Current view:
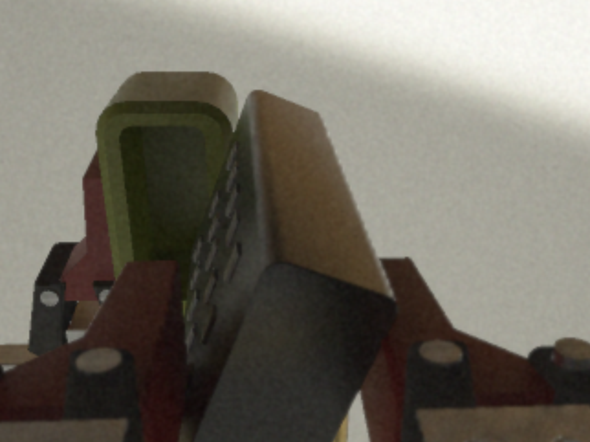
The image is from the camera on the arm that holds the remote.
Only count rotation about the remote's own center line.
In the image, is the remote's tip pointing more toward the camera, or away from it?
away
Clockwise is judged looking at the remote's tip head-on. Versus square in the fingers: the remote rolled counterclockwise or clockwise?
counterclockwise
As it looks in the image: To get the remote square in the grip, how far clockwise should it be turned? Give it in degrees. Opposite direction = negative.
-22
